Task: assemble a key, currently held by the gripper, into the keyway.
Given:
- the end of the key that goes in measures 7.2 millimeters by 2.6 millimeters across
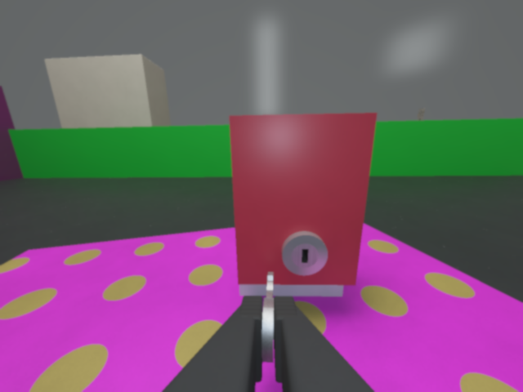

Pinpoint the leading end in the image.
(270, 273)
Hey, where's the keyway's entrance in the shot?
(304, 255)
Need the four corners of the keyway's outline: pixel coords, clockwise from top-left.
(302, 248), (308, 248), (307, 262), (301, 262)
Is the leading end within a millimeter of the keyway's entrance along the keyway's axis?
yes
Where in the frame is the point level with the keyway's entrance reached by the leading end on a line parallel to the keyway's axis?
(270, 273)
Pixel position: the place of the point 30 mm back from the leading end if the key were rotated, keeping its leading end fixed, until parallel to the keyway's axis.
(272, 327)
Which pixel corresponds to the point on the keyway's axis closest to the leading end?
(305, 256)
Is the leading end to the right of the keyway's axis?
no
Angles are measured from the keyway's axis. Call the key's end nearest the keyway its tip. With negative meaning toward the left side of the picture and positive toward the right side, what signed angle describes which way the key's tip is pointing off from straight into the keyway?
+3°
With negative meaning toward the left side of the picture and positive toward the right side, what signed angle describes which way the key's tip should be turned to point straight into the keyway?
-3°
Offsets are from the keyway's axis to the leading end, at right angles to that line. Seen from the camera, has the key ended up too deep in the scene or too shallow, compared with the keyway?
Too deep
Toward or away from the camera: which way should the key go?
Toward the camera
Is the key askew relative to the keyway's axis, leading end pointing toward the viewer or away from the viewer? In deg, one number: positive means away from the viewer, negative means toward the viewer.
-4
